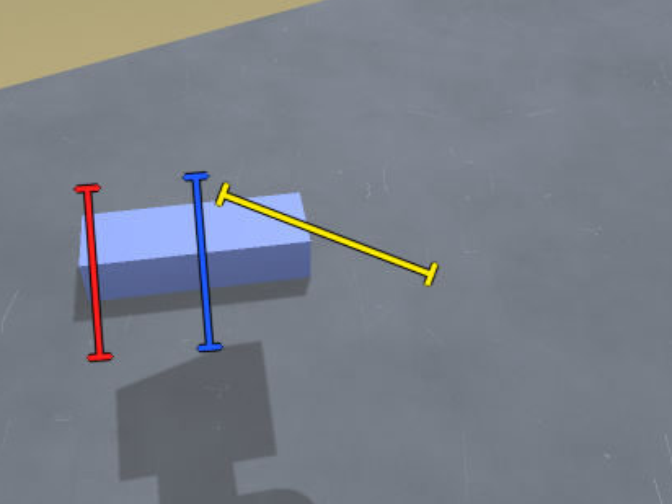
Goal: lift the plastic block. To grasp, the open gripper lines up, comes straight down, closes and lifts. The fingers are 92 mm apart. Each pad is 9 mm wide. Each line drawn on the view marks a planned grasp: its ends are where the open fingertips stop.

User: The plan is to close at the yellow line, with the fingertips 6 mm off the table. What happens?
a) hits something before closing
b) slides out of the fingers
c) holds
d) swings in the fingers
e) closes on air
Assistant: b
